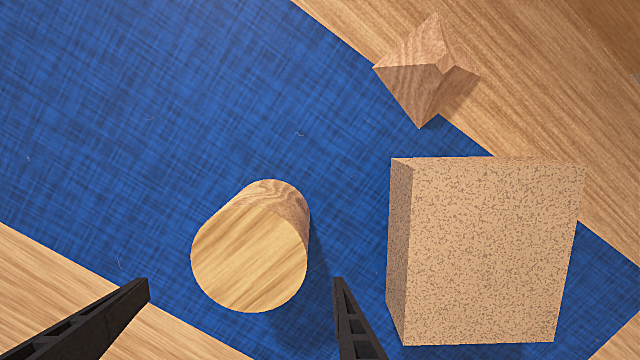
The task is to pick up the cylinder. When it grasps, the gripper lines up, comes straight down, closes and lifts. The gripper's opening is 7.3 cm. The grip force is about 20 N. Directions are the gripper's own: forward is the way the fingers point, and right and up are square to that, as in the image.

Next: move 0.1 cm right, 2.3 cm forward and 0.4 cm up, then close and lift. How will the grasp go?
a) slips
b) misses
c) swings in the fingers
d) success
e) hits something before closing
d

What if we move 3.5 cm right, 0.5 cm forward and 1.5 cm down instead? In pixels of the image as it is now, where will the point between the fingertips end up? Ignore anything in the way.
(328, 311)

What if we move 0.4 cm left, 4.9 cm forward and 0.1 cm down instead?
(258, 237)

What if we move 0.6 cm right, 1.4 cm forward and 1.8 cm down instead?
(265, 303)

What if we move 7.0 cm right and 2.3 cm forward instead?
(397, 259)

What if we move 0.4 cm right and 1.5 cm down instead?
(252, 320)

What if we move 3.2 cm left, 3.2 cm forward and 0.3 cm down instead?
(197, 256)
